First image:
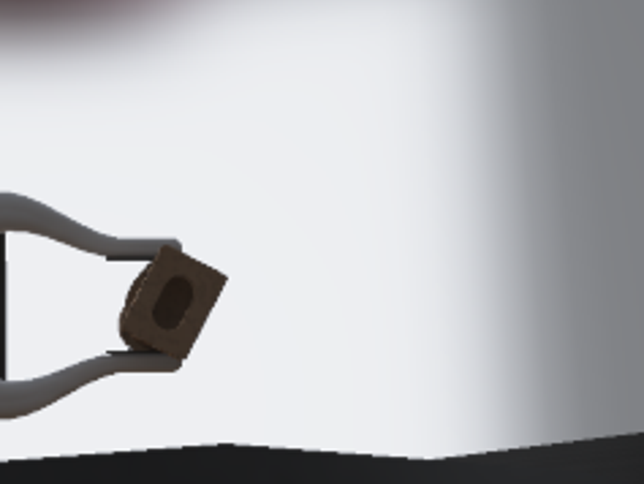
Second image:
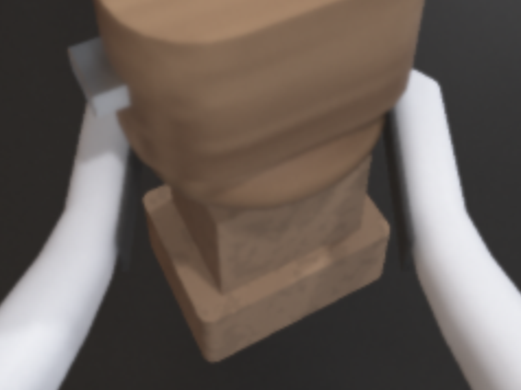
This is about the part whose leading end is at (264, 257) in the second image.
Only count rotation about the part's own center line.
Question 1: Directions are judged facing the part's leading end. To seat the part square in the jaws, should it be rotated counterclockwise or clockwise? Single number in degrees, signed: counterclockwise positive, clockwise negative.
28
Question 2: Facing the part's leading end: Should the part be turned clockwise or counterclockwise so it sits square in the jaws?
counterclockwise
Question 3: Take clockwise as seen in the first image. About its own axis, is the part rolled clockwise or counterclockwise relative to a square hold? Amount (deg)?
28° clockwise
